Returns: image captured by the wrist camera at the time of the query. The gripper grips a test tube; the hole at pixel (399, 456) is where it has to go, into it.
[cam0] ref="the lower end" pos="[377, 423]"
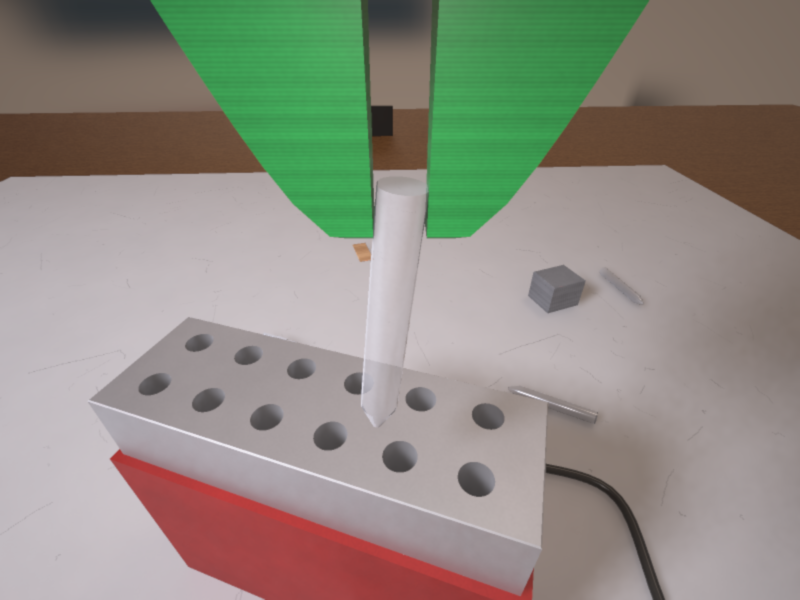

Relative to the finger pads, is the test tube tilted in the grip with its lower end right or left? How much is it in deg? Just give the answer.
6° left

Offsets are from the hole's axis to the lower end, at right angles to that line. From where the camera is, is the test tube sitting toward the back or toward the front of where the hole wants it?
front

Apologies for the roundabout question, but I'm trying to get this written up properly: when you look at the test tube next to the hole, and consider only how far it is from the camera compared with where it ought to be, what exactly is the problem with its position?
It's too close to the camera

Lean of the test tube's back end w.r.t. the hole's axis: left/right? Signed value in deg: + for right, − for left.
6
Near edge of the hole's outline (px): [400, 472]
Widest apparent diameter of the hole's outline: 35 px
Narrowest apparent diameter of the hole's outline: 32 px
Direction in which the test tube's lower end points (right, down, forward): [-0.10, 0.81, 0.58]
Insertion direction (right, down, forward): [0.00, 0.81, 0.59]
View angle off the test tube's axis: 38°
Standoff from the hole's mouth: 25 mm
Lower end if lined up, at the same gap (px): [399, 404]
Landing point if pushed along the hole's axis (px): [379, 475]
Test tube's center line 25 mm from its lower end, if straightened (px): [373, 355]
